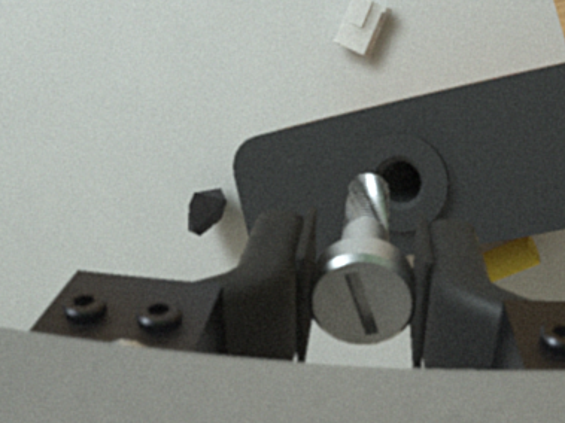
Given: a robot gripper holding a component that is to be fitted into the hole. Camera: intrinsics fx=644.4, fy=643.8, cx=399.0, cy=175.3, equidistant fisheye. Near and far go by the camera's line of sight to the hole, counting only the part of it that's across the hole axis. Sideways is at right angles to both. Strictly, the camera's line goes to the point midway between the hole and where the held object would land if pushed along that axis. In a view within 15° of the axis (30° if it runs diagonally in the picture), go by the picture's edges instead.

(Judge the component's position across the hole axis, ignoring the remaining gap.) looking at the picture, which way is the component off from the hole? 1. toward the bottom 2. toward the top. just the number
2
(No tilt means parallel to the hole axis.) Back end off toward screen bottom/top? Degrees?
Toward screen bottom, 19°
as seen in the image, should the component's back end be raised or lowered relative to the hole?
it should be raised.
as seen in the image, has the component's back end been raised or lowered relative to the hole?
it's been lowered.
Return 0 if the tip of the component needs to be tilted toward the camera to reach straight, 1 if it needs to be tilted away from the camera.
0
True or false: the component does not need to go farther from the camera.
True
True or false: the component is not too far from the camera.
False
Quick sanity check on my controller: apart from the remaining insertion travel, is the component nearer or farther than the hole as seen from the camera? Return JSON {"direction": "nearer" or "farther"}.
{"direction": "farther"}
